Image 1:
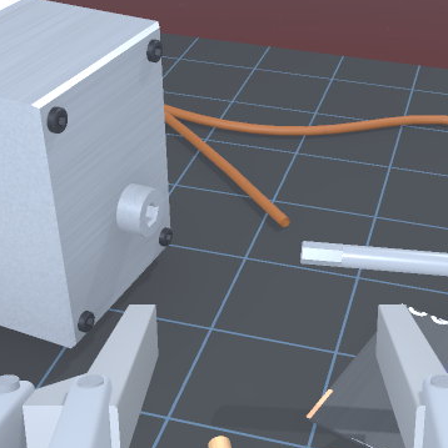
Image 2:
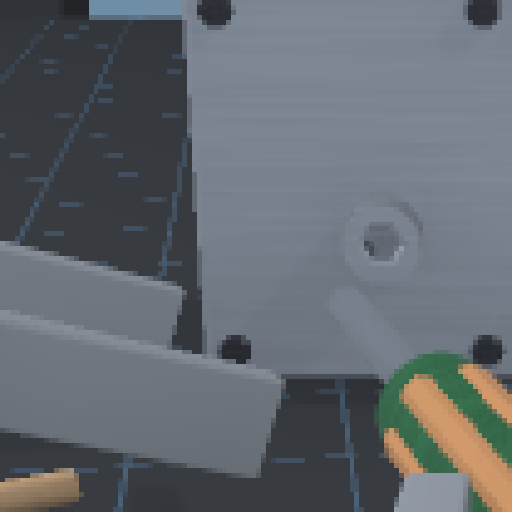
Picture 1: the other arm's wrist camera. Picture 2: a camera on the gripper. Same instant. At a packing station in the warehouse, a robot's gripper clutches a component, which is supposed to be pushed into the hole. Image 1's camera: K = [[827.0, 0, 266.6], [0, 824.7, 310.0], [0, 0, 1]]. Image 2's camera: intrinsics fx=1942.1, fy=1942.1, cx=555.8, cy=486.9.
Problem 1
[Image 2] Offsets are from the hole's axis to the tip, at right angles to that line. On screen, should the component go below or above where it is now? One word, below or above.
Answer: below
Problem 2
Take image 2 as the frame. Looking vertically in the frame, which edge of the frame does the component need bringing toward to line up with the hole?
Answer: The bottom edge
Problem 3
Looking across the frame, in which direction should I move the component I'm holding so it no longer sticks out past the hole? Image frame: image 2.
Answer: To the right.
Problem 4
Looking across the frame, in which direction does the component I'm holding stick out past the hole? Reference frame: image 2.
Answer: To the left.
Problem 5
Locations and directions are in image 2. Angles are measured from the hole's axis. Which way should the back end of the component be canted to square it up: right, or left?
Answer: It should be canted left.
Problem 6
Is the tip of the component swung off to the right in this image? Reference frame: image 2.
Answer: No.
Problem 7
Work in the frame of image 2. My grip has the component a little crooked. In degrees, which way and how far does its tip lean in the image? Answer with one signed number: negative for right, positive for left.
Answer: 18°
